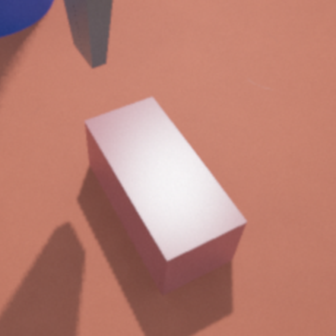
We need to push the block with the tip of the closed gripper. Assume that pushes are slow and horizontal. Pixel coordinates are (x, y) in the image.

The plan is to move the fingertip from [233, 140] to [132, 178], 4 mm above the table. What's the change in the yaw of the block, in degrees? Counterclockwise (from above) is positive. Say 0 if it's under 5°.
25
